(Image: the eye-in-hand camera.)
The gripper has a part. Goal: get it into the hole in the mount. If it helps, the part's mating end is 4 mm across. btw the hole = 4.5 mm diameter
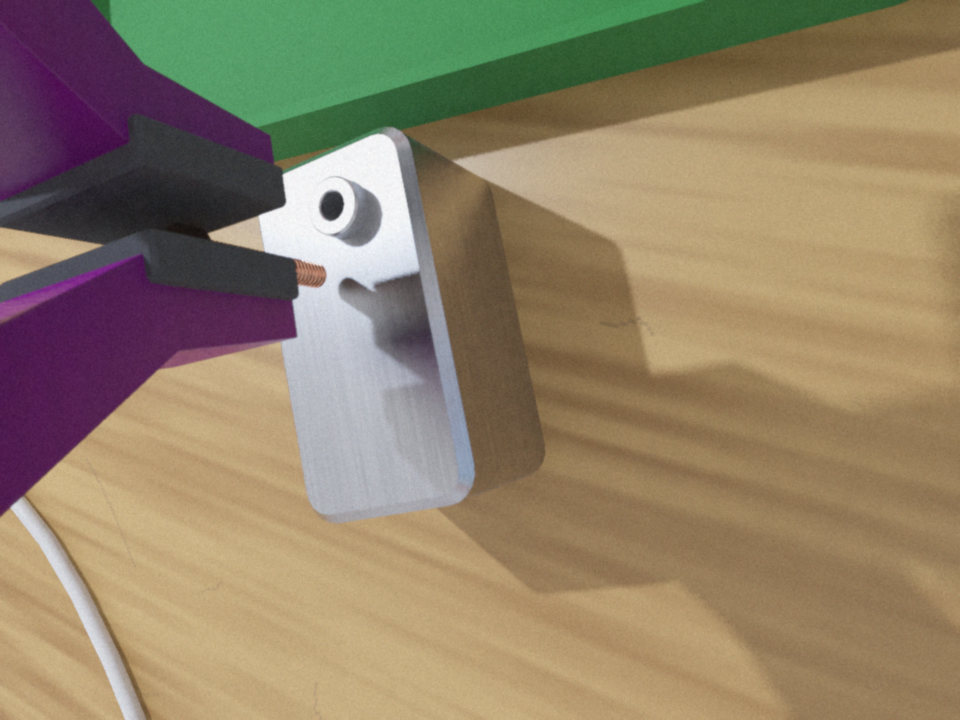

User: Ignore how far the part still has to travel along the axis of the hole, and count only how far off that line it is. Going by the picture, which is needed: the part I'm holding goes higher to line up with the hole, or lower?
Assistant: higher
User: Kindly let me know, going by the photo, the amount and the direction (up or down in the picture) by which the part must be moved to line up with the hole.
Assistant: Up, 10.8 mm
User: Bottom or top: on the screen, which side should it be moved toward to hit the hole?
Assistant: top
